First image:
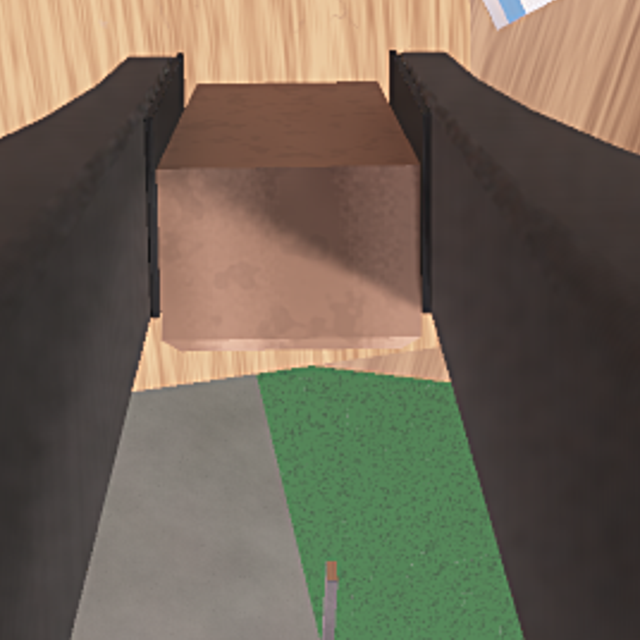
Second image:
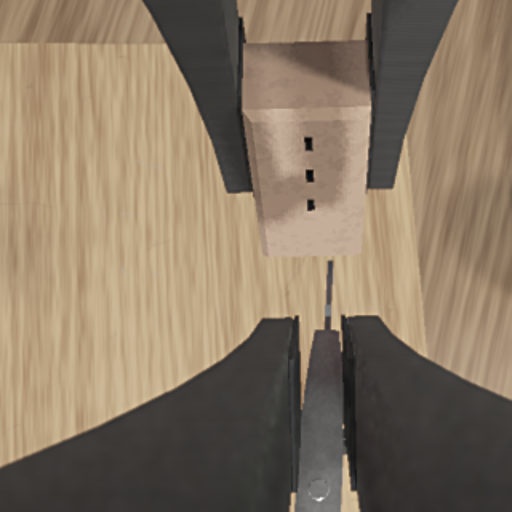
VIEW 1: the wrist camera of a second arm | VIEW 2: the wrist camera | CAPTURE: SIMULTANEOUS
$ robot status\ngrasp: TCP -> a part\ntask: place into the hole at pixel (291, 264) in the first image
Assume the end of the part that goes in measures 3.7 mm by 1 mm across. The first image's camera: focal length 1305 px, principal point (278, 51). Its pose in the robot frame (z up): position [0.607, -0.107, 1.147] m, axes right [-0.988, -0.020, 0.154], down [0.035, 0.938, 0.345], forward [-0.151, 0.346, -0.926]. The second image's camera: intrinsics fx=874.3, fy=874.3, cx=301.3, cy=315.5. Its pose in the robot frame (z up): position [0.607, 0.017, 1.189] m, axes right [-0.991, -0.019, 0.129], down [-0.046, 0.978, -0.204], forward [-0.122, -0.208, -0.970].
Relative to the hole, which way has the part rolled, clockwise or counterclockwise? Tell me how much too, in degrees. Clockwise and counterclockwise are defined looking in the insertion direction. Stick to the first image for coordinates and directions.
Hard to tell from this view: probably between 12 deg clockwise and 16 deg counterclockwise. I'd look again from closer, or from another side.
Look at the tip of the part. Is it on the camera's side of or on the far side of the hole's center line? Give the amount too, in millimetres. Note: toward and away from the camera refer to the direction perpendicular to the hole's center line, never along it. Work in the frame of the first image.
18.4 mm to the camera's side
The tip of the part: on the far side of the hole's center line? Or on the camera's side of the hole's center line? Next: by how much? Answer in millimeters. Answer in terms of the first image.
18.4 mm to the camera's side
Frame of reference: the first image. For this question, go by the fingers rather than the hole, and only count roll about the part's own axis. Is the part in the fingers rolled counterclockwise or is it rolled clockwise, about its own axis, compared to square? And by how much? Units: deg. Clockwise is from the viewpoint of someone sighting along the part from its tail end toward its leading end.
Hard to tell from this view: probably between 15 deg clockwise and 13 deg counterclockwise. I'd look again from closer, or from another side.
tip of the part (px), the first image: (332, 570)
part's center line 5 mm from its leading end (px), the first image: (328, 621)
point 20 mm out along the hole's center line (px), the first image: (294, 448)
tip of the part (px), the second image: (330, 265)
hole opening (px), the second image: (310, 205)
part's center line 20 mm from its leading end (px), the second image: (325, 379)
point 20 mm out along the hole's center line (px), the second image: (312, 296)
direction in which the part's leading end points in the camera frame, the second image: [0.06, -0.90, 0.42]
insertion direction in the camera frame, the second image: [-0.01, -0.90, 0.43]
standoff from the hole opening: 23.7 mm
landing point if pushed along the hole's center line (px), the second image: (327, 146)
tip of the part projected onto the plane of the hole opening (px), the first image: (328, 321)
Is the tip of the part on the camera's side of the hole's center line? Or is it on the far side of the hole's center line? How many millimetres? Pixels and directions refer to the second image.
18.5 mm to the camera's side
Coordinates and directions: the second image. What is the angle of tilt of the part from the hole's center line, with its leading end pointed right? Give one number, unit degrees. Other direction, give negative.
4
